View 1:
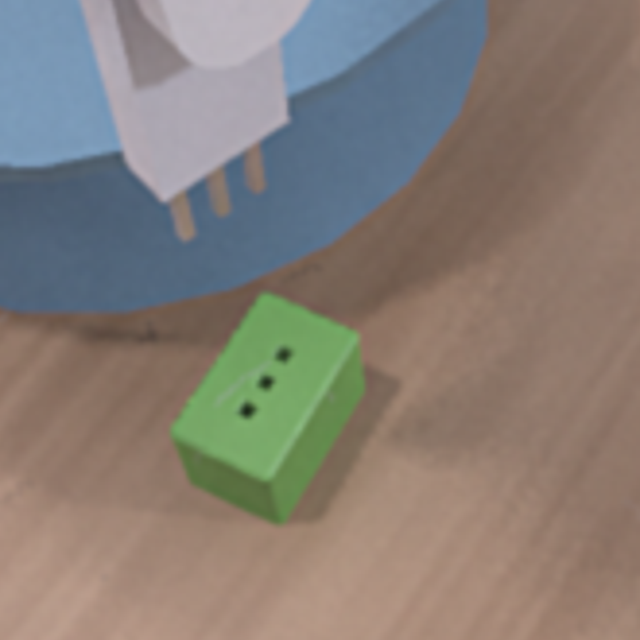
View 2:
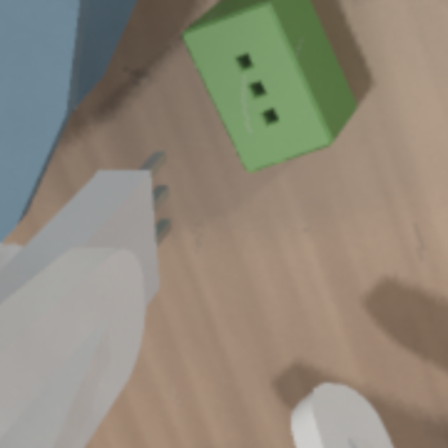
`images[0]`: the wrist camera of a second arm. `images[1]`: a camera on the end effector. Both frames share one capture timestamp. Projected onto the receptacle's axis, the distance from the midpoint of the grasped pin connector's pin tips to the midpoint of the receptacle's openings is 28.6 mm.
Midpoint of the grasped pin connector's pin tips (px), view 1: (221, 210)
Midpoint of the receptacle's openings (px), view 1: (265, 381)
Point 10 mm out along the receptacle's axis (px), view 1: (251, 329)
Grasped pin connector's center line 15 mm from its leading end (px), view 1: (198, 90)
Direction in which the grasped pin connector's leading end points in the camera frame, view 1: [-0.05, 0.44, 0.90]
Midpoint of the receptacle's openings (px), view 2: (256, 89)
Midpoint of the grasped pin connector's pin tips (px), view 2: (163, 190)
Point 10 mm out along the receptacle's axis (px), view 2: (227, 121)
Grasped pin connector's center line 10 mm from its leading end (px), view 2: (126, 234)
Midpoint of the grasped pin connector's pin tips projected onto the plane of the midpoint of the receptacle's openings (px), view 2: (256, 89)
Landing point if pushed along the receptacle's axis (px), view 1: (265, 380)

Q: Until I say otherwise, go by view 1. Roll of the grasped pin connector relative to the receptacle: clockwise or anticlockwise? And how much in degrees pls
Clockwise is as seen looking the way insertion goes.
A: Clockwise, 22°

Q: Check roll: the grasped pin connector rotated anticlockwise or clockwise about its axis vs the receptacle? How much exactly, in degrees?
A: Clockwise, 22°

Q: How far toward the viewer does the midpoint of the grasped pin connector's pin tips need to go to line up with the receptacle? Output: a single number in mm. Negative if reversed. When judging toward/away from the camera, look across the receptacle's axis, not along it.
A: 0.1

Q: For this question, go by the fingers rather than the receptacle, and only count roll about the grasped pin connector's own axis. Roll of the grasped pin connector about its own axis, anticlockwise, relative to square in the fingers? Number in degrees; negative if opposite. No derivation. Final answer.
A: 0

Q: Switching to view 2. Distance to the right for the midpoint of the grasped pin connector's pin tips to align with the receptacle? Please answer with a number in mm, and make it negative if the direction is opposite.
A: 0.0

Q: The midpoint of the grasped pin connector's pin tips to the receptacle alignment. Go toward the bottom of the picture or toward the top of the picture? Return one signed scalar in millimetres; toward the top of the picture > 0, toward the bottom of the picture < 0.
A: 0.0

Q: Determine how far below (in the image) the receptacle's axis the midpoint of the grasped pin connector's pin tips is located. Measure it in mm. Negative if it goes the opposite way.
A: 0.0
